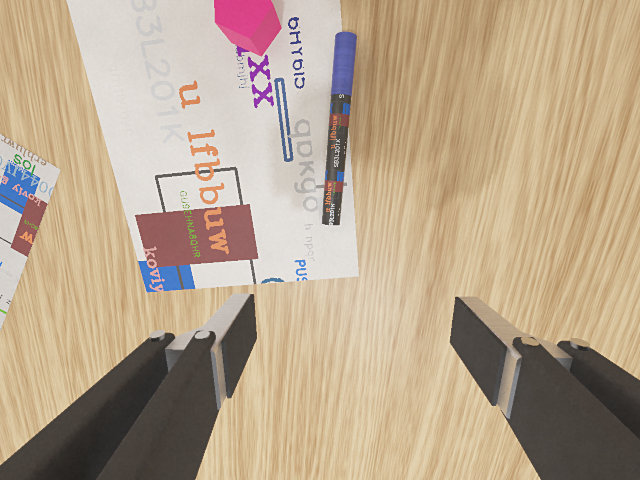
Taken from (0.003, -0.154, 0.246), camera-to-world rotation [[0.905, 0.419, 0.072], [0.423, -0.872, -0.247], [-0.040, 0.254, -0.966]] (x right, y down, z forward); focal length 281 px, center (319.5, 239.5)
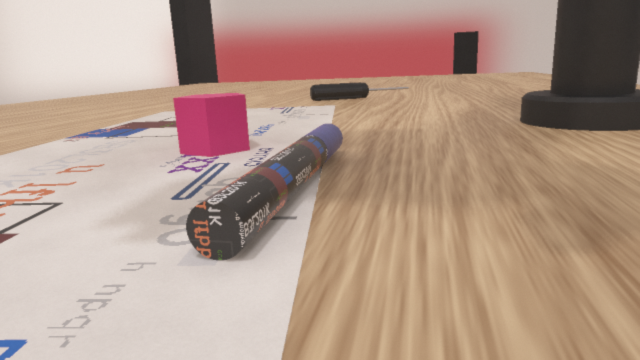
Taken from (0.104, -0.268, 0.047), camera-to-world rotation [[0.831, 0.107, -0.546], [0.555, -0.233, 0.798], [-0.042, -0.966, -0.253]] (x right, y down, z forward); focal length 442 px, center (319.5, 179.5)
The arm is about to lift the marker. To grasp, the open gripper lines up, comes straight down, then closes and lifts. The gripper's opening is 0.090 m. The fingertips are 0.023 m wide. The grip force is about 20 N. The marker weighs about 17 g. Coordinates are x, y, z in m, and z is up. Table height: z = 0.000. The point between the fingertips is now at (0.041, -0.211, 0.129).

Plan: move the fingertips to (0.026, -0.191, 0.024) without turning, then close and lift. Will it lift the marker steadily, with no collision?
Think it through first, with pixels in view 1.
Open fingertips: (282, 221) and (394, 221)
Their height above the table: 0.024 m
Way in: clear.
Between the pads: nothing. They close 0.008 m short of it.
Answer: No.

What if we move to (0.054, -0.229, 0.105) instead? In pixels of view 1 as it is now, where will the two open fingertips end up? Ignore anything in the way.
(276, 329) and (436, 332)

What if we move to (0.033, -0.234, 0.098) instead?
(243, 315) and (396, 318)

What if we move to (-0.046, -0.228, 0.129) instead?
(68, 271) and (262, 273)

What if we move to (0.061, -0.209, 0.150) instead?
(290, 359) and (521, 364)

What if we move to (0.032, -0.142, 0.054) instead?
(311, 168) and (449, 168)

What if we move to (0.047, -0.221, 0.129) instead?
(260, 338) and (452, 341)

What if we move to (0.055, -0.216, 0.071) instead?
(294, 286) and (430, 288)

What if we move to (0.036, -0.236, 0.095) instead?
(248, 317) and (398, 320)
